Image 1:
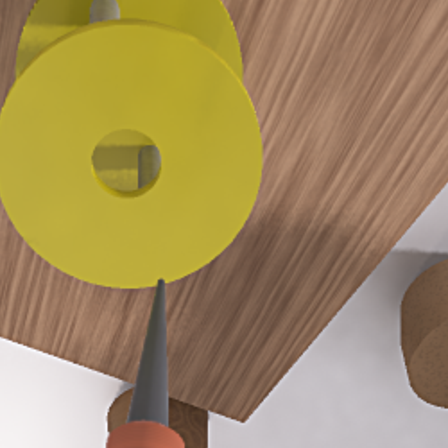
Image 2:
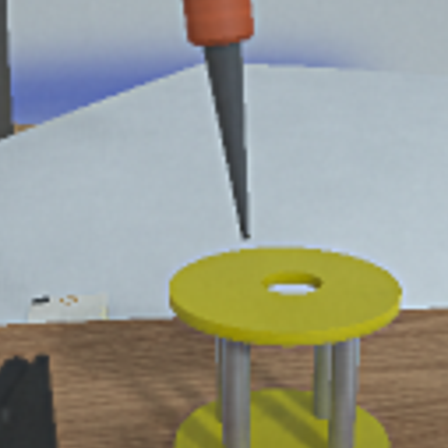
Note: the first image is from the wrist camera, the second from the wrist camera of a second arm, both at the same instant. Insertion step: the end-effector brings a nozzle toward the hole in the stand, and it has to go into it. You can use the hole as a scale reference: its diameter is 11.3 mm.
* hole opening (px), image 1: (126,165)
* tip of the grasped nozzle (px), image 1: (161,281)
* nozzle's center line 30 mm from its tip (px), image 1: (147,424)
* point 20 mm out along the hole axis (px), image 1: (125,234)
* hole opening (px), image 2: (292,282)
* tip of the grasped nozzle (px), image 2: (245,238)
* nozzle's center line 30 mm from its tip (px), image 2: (224,60)
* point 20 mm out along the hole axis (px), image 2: (294,176)
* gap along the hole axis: 12 mm
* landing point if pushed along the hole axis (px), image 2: (245,306)
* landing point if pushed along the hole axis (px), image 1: (159,240)
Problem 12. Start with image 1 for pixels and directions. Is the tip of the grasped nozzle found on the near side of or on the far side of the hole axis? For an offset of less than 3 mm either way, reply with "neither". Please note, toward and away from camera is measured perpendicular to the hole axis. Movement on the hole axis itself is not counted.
far side
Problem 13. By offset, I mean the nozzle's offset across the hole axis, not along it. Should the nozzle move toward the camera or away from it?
toward
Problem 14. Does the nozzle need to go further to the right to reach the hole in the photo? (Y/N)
N
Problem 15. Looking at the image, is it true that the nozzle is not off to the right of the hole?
No
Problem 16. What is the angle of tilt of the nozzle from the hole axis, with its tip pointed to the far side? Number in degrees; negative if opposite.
-5
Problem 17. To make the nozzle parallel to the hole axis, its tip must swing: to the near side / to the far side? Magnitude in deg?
far side, 5 deg
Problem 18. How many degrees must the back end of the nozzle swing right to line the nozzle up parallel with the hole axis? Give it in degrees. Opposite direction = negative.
5
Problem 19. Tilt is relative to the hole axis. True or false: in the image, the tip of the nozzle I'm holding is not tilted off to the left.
True
